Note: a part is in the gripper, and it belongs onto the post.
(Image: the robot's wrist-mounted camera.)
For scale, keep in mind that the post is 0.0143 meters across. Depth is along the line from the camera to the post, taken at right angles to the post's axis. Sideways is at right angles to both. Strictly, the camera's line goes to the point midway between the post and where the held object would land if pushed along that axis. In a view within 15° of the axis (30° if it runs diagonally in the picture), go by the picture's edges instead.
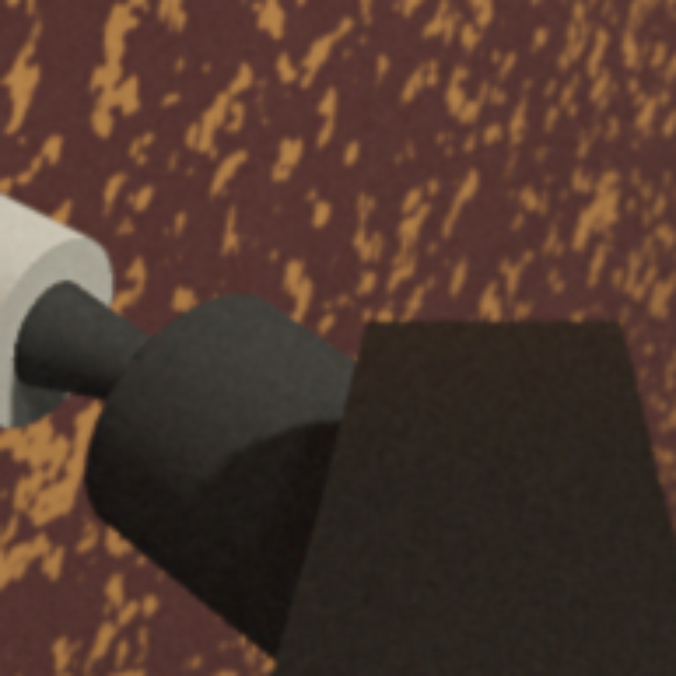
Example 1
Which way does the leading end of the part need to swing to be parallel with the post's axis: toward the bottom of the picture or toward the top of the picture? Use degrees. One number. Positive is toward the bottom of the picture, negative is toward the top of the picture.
11

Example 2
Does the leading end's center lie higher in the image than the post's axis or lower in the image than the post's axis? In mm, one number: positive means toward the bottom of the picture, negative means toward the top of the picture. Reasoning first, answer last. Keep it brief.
Leading end at [186, 410], post at [143, 373]
Gap along the axis ≈ 3.1 mm
Pushed straight on, it lands at [146, 392]
Its miss has a component of 16.7 px toward the bottom of the picture
Scale that way ≈ 16.27 px/mm
Offset = 16.7 / 16.27 = 1.0 mm
Answer: 1.0

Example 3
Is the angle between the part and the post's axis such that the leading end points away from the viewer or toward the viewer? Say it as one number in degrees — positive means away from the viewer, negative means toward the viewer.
8
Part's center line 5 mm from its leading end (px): [241, 450]
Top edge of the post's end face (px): [157, 341]
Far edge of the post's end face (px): [157, 379]
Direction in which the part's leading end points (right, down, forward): [-0.75, -0.39, 0.54]
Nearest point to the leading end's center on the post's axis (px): [184, 390]
